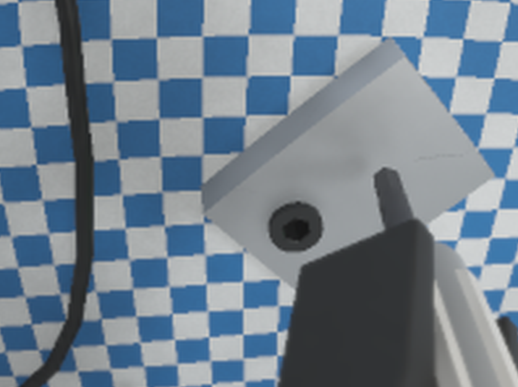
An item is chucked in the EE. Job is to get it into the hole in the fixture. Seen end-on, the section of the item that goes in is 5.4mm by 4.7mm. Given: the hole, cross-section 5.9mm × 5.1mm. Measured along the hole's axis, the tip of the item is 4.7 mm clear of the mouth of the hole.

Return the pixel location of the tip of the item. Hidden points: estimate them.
(385, 178)
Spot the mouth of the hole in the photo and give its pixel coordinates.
(296, 230)
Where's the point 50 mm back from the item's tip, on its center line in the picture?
(431, 331)
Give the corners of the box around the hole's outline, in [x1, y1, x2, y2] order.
[283, 219, 309, 241]
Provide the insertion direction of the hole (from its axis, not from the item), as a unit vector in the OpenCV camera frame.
[-0.28, -0.64, 0.72]
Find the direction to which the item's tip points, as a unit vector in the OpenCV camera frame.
[-0.15, -0.51, 0.85]
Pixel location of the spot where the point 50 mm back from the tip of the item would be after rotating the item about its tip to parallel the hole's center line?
(474, 372)
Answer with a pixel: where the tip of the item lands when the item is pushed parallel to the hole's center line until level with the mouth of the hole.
(379, 165)
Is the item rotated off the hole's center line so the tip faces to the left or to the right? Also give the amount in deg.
right, 5°
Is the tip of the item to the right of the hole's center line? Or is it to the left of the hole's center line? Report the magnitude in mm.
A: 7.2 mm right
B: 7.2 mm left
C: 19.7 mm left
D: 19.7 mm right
D
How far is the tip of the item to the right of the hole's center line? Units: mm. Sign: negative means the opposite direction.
19.7
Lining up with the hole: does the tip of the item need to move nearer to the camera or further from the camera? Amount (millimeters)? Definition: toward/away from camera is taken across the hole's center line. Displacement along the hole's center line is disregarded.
further, 8.2 mm
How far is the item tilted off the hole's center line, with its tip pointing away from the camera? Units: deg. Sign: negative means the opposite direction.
12
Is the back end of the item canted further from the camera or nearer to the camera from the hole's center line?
nearer
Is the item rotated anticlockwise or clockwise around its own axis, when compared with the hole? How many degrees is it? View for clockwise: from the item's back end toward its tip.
Unclear from this view: probably between 6° clockwise and 23° anticlockwise. A closer look or another angle would help.
